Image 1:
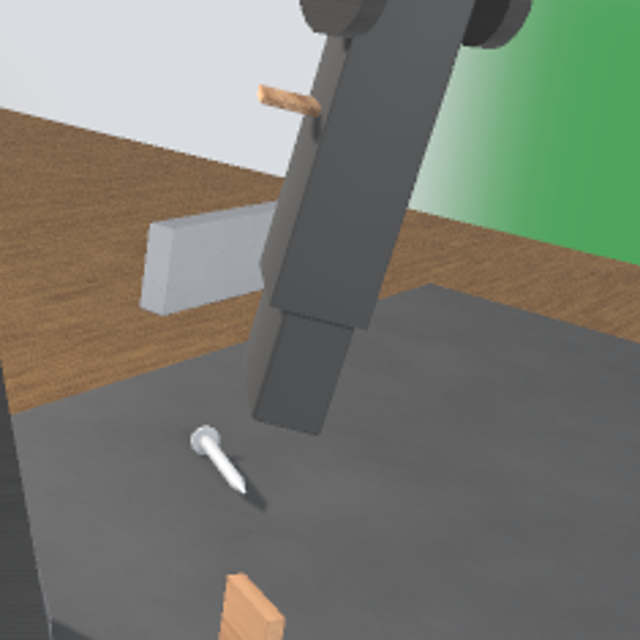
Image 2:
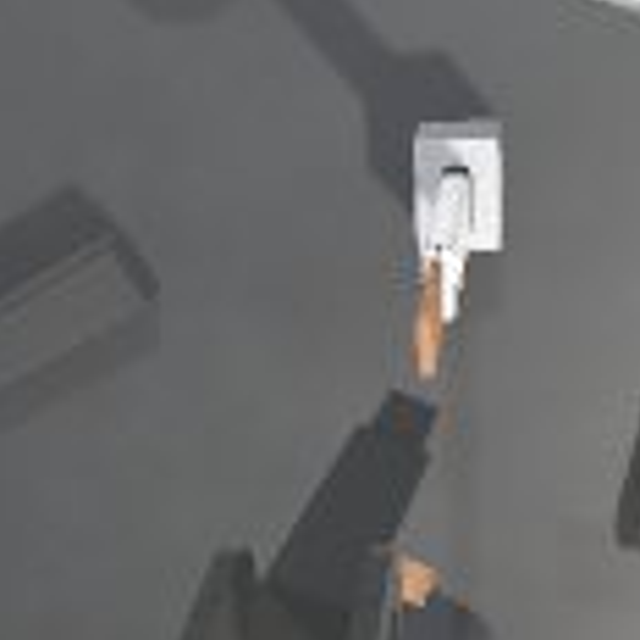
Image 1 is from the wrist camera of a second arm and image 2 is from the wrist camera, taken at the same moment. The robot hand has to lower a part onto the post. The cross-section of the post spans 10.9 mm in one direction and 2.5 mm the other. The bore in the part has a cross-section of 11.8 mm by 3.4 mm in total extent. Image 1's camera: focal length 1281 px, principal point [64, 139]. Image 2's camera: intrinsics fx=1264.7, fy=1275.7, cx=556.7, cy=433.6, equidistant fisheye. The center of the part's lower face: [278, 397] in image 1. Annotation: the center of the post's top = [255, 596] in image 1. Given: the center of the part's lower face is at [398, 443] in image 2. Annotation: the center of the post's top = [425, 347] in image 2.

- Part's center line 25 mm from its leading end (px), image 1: [336, 214]
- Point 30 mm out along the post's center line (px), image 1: [288, 367]
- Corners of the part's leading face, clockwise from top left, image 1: [240, 361], [303, 376], [320, 438], [250, 420]
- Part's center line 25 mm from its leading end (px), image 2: [362, 510]
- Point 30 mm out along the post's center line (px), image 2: [407, 434]
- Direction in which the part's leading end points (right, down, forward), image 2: [0.09, -0.38, 0.92]
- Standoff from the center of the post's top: 24 mm
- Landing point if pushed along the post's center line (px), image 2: [413, 373]
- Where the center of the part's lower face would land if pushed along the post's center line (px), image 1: [253, 574]
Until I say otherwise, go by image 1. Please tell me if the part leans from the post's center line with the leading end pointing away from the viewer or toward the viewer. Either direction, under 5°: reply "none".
none
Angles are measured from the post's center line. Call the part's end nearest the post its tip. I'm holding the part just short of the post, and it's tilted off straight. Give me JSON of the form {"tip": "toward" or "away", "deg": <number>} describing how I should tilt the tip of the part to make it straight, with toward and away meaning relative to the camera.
{"tip": "toward", "deg": 4}
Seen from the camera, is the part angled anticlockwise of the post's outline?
No
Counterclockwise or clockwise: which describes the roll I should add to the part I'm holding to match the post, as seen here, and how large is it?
Counterclockwise, 22°.
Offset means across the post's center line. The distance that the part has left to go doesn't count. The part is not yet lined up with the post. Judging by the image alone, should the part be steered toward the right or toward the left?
Toward the right
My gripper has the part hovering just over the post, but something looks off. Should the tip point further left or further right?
Further right.
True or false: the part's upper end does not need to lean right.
true
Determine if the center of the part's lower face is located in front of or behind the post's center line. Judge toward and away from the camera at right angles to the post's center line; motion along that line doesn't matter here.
Behind
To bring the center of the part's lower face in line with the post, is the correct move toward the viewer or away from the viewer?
Toward
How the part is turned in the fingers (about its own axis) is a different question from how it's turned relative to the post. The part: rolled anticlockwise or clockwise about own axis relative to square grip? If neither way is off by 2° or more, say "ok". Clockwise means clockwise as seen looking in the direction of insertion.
Clockwise
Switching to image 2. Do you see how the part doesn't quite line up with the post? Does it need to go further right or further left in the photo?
It needs to go further right.
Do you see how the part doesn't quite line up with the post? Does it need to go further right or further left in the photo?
It needs to go further right.
